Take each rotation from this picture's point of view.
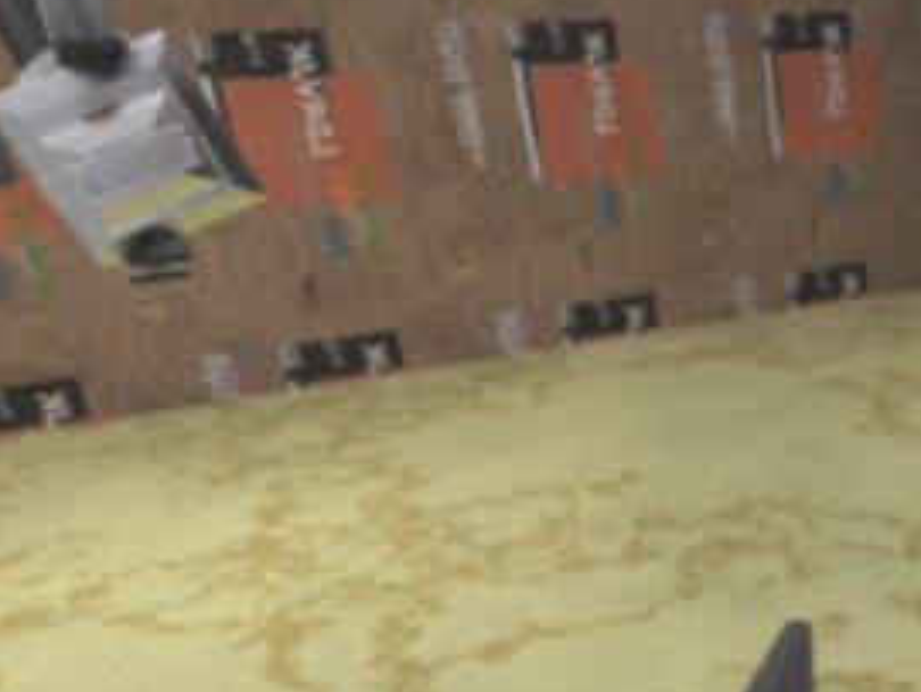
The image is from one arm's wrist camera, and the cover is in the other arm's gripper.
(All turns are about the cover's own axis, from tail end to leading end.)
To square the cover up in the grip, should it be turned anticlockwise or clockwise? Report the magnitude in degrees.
clockwise, 18°
